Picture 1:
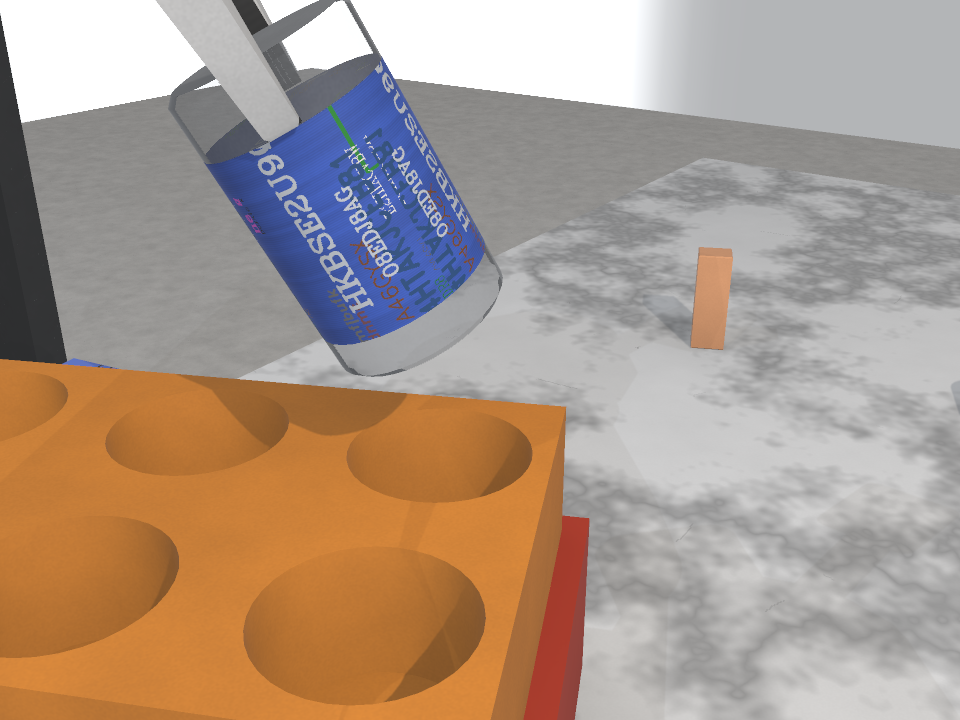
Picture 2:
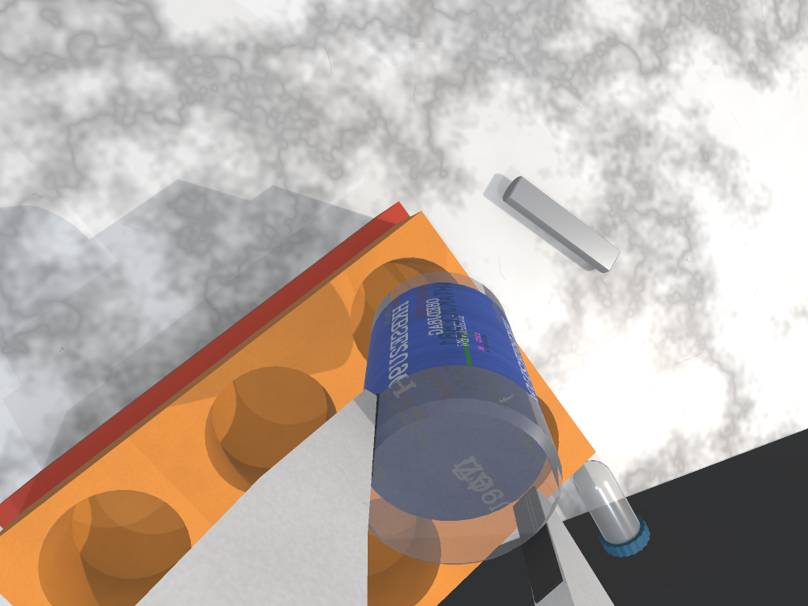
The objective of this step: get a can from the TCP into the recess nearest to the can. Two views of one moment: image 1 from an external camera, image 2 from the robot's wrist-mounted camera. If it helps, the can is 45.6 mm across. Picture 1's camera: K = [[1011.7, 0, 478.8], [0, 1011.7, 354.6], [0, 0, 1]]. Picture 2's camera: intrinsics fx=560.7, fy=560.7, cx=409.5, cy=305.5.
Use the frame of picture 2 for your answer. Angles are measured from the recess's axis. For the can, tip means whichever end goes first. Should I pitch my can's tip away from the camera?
No.
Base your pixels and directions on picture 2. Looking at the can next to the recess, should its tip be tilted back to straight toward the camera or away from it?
Its tip should be tilted back toward the camera.
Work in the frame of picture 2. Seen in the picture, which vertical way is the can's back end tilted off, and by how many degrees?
Down, 25°
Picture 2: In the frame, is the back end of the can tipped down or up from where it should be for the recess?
down
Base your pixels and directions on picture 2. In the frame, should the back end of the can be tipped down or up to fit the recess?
up
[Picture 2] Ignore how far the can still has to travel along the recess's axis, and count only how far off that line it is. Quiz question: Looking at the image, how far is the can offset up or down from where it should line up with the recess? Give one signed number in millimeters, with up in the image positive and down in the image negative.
-3.5 mm
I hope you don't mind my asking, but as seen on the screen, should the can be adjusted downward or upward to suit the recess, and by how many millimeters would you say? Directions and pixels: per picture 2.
Upward, 3.5 mm
